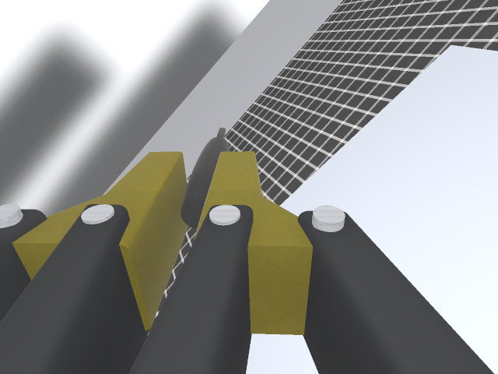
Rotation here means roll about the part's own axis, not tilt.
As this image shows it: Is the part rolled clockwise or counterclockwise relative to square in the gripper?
clockwise

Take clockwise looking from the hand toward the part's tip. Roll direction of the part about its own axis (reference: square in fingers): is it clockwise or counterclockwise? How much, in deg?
clockwise, 9 degrees

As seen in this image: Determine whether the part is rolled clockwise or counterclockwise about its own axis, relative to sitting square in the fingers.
clockwise

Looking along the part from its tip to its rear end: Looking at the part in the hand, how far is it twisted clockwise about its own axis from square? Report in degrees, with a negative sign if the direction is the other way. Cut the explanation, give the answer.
-9
